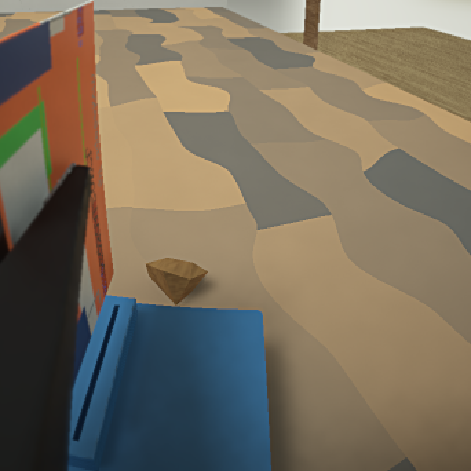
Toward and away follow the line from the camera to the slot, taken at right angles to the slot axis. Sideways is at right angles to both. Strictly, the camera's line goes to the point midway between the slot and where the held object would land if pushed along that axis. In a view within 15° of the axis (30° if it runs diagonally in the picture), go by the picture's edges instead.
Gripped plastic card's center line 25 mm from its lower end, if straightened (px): (77, 268)
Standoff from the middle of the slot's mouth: 15.4 mm
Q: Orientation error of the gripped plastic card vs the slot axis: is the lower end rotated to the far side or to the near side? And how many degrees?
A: 0 degrees
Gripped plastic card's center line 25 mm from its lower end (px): (77, 268)
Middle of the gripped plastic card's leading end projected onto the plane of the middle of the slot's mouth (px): (98, 365)
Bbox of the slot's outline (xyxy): [72, 305, 119, 439]
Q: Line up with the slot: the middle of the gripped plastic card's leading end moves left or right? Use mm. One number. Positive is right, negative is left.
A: -0.1
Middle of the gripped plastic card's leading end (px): (90, 333)
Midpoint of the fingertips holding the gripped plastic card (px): (71, 172)
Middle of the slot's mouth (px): (98, 365)
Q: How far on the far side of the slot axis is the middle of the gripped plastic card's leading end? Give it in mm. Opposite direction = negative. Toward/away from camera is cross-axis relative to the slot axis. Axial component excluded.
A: 0.2
